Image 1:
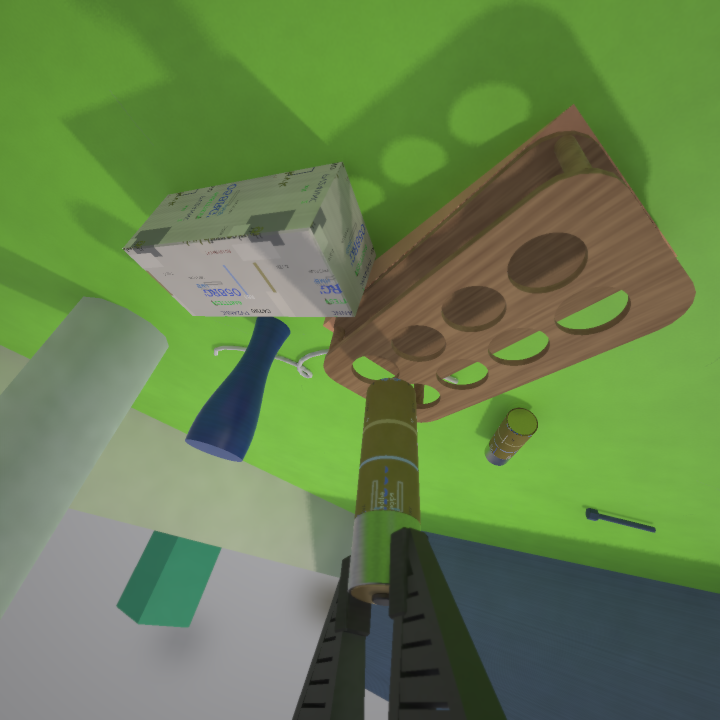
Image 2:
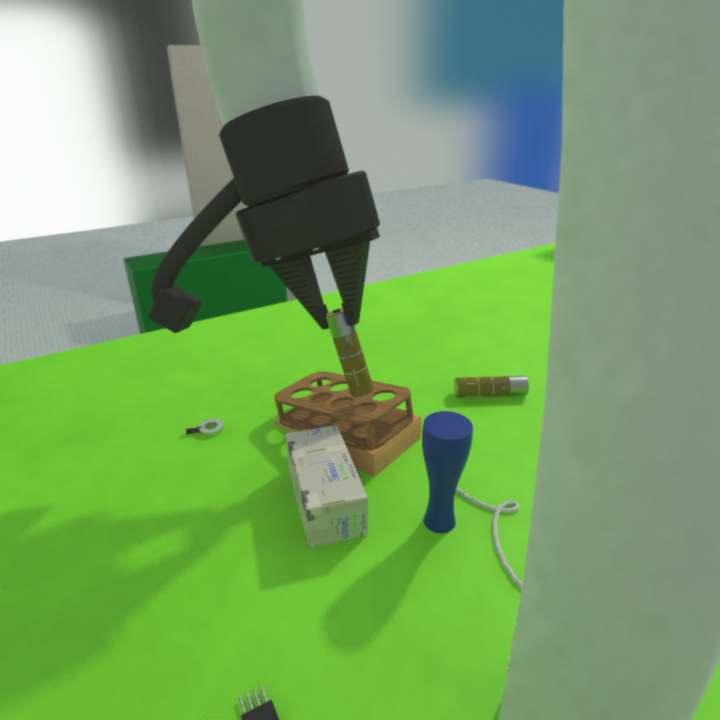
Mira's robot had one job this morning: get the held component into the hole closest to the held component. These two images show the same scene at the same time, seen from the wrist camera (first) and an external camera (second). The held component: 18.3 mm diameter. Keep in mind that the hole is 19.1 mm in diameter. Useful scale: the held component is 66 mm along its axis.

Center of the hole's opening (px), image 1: (375, 371)
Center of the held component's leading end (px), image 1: (391, 394)
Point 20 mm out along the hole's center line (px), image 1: (368, 415)
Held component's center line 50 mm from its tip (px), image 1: (386, 532)
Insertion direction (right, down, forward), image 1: [0.15, -0.77, 0.62]
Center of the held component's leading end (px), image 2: (362, 392)
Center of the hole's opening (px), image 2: (364, 408)
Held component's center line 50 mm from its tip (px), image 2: (343, 330)
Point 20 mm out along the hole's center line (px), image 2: (360, 384)
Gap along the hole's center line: 10 mm
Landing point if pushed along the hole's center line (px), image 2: (364, 403)
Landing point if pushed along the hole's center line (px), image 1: (393, 372)

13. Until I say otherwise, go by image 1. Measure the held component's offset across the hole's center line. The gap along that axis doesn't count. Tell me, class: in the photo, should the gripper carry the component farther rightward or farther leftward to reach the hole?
It should carry it farther leftward.

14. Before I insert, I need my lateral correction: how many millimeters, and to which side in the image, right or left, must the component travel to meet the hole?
7 mm, left

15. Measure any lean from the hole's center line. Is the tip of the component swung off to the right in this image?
No.

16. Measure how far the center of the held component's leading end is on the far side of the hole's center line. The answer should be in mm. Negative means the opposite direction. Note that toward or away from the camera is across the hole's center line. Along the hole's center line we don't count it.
0

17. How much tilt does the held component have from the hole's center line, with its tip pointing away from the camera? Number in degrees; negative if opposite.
8

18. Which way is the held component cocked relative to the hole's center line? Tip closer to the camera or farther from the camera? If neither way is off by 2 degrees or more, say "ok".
Farther

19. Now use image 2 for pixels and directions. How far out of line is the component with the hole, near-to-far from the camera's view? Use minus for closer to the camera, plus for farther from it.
+7 mm

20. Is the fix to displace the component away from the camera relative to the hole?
No
